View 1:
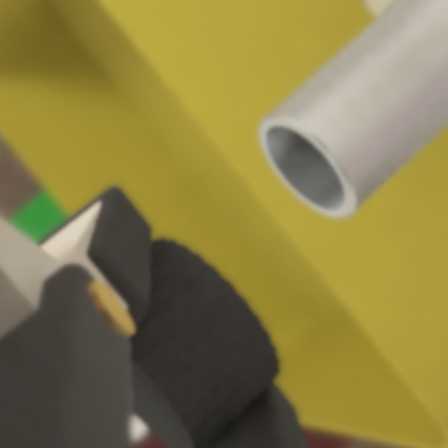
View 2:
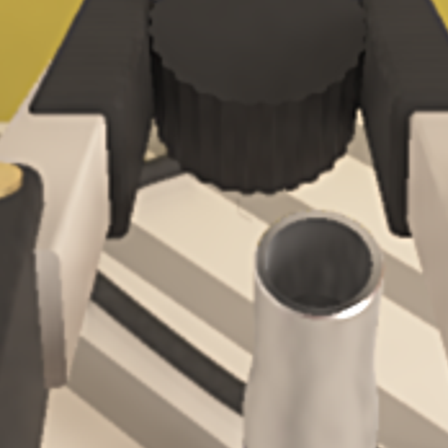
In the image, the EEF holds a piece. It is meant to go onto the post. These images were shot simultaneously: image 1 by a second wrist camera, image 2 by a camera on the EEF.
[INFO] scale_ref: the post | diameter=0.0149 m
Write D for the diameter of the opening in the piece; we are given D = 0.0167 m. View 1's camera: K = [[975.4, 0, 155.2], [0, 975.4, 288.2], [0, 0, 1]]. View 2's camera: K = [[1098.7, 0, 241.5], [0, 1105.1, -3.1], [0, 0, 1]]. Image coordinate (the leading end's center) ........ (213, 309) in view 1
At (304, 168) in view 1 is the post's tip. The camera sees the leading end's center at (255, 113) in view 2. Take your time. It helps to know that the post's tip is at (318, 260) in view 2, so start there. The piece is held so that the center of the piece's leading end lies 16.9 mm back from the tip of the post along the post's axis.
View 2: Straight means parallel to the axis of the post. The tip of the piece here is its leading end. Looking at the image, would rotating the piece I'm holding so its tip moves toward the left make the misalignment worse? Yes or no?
Yes
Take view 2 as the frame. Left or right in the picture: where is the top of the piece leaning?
Right
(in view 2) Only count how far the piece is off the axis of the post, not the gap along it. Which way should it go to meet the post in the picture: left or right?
Right
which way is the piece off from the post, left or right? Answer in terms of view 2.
left
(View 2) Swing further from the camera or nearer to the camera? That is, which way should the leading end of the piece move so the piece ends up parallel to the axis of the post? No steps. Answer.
Nearer
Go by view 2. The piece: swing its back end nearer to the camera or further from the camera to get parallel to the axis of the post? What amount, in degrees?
Further, 2°
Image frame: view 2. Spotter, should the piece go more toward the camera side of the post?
Yes
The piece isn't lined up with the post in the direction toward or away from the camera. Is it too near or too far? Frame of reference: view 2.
Too far
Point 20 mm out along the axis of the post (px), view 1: (178, 281)
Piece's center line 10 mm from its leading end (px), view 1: (152, 364)
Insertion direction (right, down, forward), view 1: [0.72, -0.65, 0.23]
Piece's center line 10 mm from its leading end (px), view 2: (257, 48)
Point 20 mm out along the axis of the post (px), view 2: (324, 141)
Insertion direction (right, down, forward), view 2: [0.01, 0.76, 0.65]
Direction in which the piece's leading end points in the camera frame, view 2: [-0.01, 0.73, 0.69]
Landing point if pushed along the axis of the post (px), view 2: (256, 211)
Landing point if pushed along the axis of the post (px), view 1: (311, 219)
